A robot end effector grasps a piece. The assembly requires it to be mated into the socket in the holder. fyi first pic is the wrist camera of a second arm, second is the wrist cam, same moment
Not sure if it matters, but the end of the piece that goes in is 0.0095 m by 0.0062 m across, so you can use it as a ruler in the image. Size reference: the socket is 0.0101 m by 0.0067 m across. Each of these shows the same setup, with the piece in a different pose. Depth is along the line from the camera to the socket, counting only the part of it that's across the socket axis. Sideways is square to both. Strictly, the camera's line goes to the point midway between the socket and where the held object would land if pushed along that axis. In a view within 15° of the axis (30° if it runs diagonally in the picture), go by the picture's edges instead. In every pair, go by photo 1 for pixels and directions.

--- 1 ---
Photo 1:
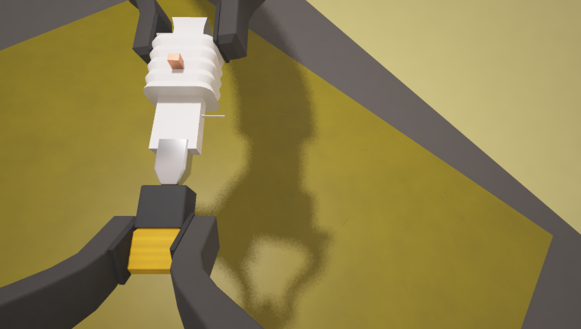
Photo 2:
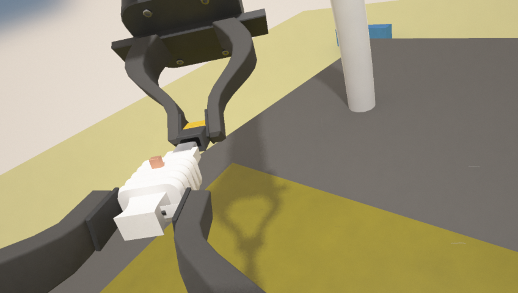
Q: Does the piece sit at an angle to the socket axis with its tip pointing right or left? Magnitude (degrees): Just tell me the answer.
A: 0 deg
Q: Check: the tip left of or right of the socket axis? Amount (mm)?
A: 0.0 mm
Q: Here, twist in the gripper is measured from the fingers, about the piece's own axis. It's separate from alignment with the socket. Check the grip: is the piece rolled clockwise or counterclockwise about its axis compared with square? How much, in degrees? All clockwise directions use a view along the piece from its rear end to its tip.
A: counterclockwise, 11 deg

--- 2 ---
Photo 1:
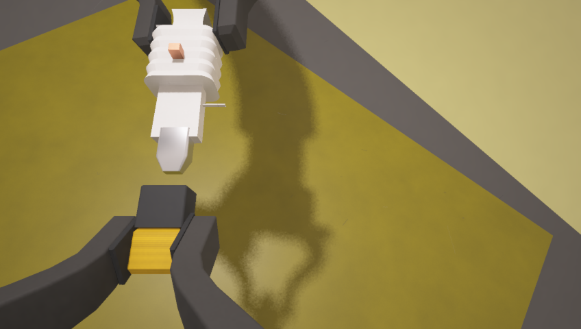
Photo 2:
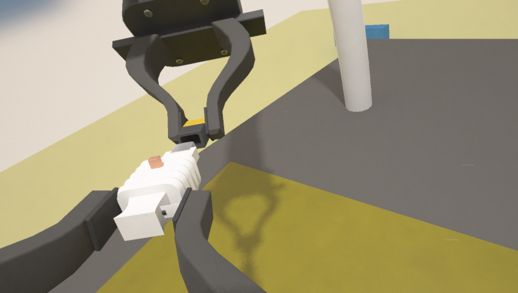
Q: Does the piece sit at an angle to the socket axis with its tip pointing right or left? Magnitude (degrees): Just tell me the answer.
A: 0 deg
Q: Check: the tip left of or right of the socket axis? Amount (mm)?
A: right, 0.1 mm
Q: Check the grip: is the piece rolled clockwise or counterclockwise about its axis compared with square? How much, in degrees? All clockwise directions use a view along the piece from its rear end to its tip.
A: counterclockwise, 10 deg
